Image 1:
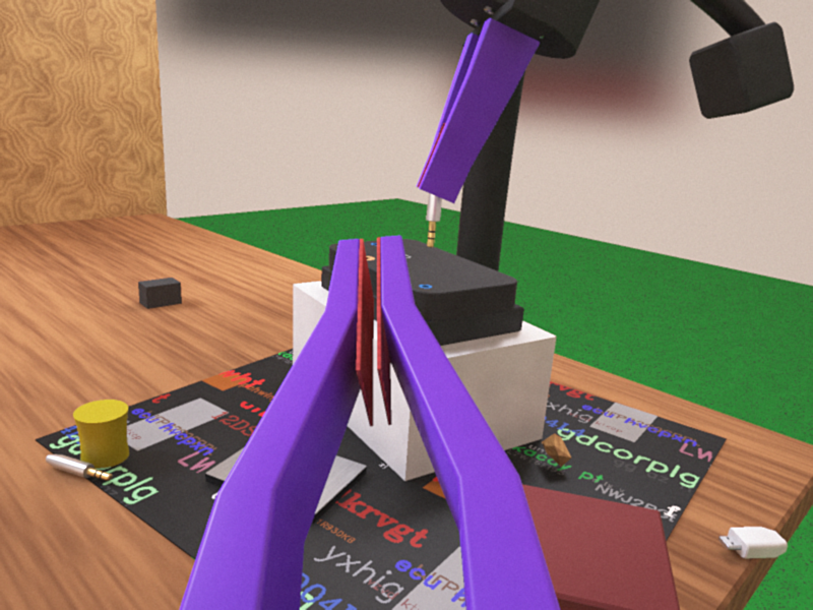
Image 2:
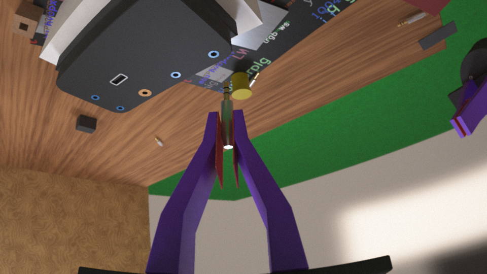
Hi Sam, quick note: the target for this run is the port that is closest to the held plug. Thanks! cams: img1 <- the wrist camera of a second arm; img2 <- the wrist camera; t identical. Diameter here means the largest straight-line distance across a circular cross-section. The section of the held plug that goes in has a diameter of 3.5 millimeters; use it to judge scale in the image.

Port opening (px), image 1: [425, 286]
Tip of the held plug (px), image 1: [430, 247]
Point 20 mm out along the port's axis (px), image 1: [428, 250]
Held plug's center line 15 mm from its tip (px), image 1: [433, 218]
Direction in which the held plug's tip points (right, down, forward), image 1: [-0.09, 0.96, 0.25]
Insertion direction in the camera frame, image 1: [-0.06, 0.95, 0.31]
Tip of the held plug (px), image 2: [226, 82]
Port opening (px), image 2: [213, 54]
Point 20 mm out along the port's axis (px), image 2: [215, 79]
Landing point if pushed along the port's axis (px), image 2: [223, 52]
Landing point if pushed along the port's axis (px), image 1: [427, 289]
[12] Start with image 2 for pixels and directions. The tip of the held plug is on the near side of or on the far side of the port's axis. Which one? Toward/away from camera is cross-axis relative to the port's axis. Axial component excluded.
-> Near side
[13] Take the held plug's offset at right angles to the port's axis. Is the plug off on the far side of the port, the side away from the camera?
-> No
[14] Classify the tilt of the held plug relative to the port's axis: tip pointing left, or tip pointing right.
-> Right
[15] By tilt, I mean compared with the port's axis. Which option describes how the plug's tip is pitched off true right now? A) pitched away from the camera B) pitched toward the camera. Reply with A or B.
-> A
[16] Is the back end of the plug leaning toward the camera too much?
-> Yes
